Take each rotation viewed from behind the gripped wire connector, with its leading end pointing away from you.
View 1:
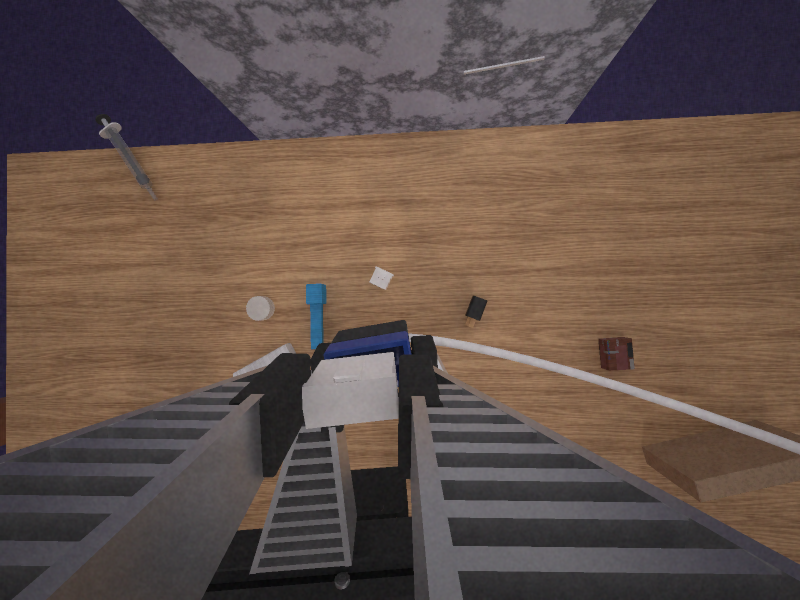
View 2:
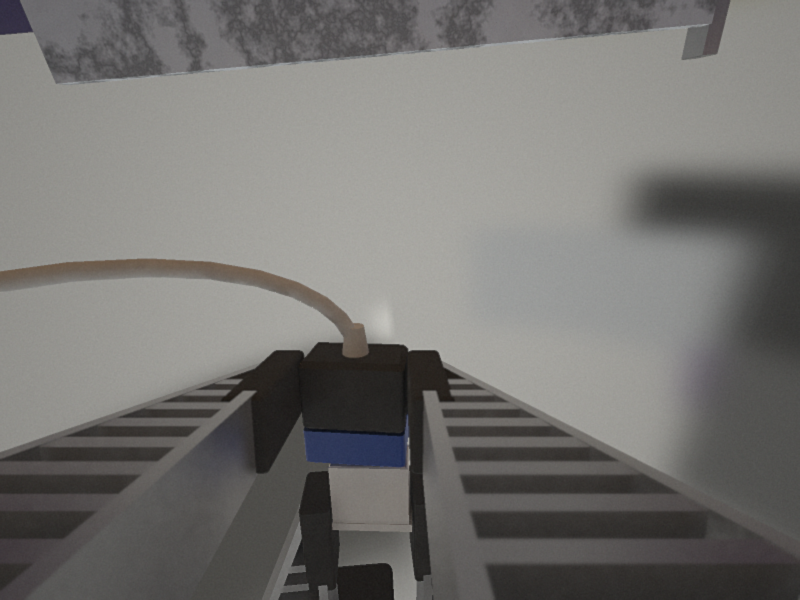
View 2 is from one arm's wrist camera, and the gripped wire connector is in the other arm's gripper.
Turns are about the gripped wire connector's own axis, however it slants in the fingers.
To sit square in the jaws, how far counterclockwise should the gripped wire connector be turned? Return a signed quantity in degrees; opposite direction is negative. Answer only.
-8
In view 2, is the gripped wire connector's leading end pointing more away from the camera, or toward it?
Toward
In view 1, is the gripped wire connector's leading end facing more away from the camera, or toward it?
Away
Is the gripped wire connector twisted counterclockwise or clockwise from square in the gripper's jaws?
Counterclockwise
